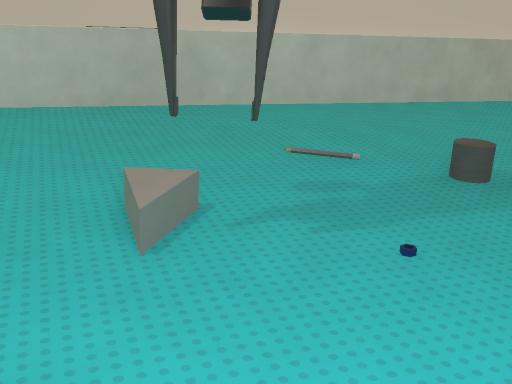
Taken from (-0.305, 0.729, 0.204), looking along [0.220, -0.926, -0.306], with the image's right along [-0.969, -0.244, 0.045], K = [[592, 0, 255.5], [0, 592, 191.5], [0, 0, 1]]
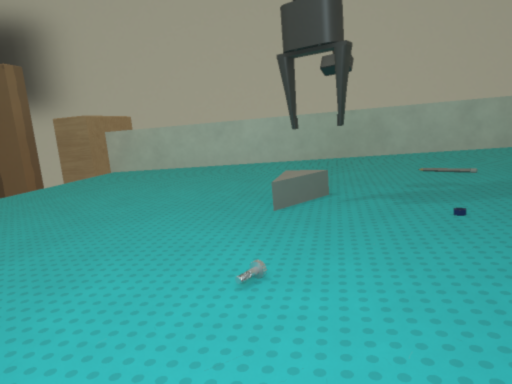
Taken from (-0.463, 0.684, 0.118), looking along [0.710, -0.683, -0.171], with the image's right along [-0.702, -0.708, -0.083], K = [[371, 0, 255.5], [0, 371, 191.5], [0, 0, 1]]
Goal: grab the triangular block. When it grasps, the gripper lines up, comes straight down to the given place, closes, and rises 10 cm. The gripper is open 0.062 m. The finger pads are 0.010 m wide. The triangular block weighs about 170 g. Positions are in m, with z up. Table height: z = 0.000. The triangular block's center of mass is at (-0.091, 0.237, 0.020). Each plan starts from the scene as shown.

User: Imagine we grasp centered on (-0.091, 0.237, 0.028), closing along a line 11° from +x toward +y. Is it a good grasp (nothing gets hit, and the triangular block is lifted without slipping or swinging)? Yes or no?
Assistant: Yes

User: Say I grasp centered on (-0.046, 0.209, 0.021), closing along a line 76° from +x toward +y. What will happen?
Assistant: It slips out as the fingers close.

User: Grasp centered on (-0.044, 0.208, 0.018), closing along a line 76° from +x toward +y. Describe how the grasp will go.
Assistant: It slips out as the fingers close.

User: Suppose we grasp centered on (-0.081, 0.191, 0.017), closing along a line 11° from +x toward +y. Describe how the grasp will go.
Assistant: A finger hits the triangular block on the way in.

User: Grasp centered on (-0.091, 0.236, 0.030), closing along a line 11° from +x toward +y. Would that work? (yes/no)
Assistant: yes

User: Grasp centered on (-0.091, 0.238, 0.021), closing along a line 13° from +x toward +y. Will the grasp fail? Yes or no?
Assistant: No
